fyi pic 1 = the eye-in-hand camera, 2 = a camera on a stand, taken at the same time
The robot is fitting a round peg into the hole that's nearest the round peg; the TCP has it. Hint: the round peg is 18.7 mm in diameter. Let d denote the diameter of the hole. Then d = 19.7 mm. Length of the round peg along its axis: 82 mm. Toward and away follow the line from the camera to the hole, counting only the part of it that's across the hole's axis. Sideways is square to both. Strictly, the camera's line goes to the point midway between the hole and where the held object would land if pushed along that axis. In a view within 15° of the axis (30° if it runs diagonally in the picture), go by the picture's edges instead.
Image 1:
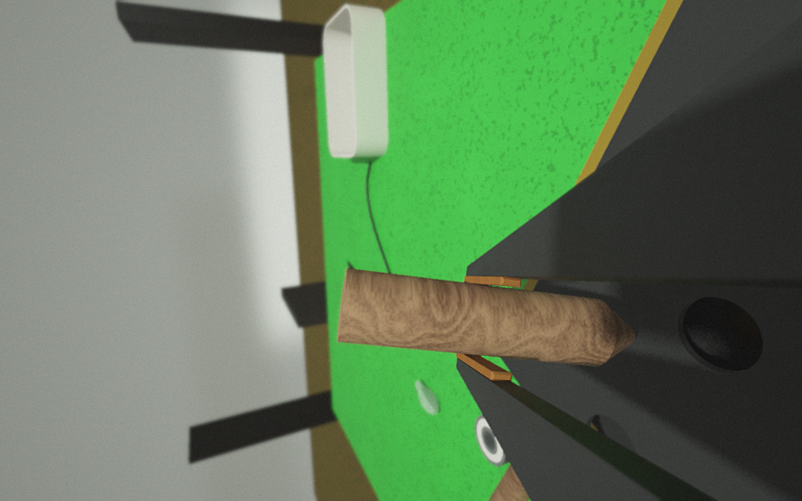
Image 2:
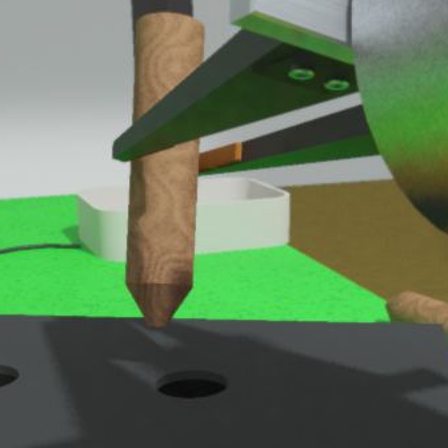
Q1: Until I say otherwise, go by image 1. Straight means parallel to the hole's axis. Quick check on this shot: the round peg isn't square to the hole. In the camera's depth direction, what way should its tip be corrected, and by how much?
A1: Away from the camera, 8°

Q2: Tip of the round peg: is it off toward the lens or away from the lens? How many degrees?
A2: Toward the lens, 8°

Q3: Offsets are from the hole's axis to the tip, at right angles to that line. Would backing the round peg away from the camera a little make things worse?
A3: Yes

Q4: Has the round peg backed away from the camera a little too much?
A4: Yes

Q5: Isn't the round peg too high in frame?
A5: Yes

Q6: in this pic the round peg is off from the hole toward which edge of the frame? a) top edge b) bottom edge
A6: a

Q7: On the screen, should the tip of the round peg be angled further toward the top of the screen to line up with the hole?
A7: Yes

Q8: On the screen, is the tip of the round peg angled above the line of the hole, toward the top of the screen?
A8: No

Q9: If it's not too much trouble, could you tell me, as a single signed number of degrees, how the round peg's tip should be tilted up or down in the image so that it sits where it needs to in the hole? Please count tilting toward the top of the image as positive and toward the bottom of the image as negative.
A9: +19°
